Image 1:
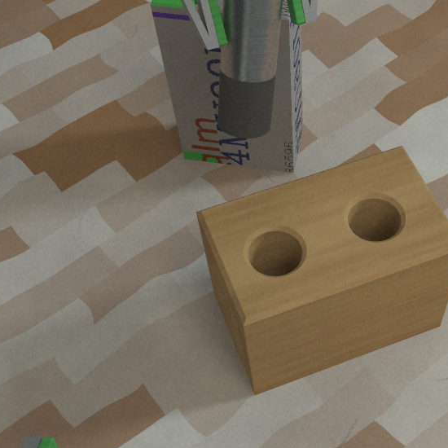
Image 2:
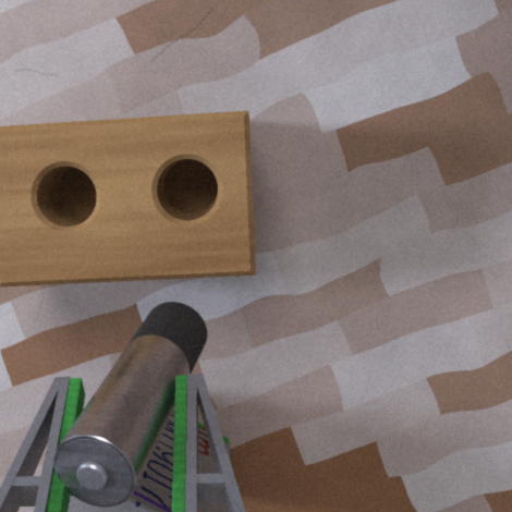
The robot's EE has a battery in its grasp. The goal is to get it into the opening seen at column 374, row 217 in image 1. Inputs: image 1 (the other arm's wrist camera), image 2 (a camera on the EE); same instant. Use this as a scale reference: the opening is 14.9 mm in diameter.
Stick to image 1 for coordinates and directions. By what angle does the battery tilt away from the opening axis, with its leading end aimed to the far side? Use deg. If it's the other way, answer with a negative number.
-18

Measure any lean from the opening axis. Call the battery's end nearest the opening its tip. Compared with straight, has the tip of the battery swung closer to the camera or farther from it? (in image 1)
closer

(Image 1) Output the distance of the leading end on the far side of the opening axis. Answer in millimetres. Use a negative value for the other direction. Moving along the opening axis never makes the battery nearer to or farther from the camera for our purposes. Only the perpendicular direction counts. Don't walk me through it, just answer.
18.0

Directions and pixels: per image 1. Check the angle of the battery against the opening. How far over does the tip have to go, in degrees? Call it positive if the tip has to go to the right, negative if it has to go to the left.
+7°

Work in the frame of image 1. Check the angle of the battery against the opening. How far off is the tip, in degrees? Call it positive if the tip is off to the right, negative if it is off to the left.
-7°
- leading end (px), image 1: (244, 125)
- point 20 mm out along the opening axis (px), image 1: (380, 169)
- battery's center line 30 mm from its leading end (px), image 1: (252, 14)
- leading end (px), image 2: (176, 329)
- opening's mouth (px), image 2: (65, 196)
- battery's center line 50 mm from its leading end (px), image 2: (93, 473)
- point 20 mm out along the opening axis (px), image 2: (46, 201)
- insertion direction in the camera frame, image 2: [0.06, -0.14, 0.99]
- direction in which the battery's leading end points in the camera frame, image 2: [0.28, -0.38, 0.88]
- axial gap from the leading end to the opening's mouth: 16.8 mm
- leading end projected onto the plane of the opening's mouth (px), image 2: (180, 313)
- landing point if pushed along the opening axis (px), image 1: (248, 167)
